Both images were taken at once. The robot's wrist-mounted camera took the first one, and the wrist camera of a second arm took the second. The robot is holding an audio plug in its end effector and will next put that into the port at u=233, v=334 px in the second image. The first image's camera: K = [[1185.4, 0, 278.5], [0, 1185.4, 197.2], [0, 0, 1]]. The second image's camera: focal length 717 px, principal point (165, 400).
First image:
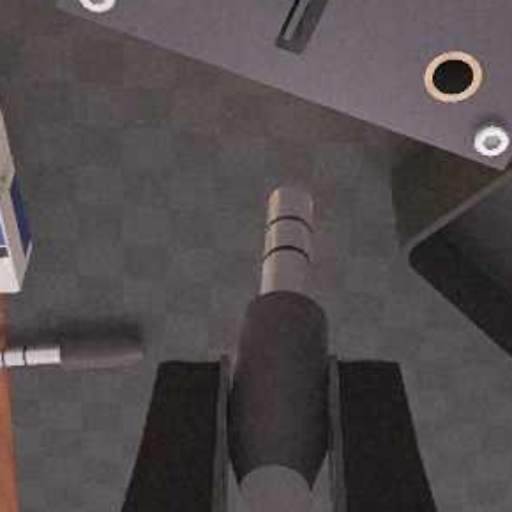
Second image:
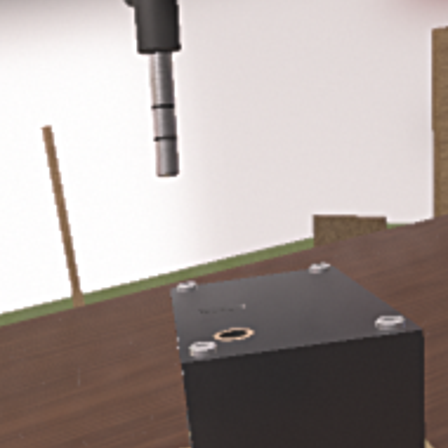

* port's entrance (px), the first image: (452, 76)
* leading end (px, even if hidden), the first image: (290, 201)
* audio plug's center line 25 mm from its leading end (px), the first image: (284, 303)
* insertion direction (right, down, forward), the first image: [0.00, -0.58, 0.81]
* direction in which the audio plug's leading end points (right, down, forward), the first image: [0.04, -0.51, 0.86]
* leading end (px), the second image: (168, 177)
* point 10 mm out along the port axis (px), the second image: (229, 294)
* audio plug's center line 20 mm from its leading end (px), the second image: (162, 94)
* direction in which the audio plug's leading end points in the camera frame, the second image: [0.07, 0.96, 0.28]
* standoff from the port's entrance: 36.9 mm
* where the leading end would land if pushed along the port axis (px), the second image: (186, 315)
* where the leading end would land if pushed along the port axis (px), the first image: (288, 74)
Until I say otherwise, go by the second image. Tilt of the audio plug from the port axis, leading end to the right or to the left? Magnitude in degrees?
left, 3.5°
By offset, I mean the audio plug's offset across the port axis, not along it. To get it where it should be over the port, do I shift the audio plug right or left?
right
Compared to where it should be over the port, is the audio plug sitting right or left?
left
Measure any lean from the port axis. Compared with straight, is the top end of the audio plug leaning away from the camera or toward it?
Away
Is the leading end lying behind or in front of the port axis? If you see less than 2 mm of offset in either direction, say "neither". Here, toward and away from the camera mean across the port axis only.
behind
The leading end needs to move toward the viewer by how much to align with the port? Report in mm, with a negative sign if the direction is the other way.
25.3
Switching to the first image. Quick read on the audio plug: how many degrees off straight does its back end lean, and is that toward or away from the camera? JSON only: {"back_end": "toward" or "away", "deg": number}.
{"back_end": "toward", "deg": 5.2}
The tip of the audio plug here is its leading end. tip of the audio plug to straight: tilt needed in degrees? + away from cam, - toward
-5.2°
